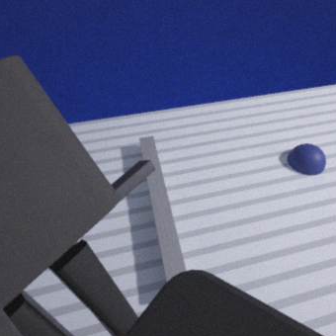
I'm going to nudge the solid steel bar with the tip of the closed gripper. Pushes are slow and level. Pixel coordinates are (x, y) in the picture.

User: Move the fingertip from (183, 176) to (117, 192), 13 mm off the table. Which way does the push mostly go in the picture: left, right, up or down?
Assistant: left

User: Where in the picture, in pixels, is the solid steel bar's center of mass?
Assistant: (160, 202)

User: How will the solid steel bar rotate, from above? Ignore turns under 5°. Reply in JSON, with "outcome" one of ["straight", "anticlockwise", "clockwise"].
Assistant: {"outcome": "anticlockwise"}
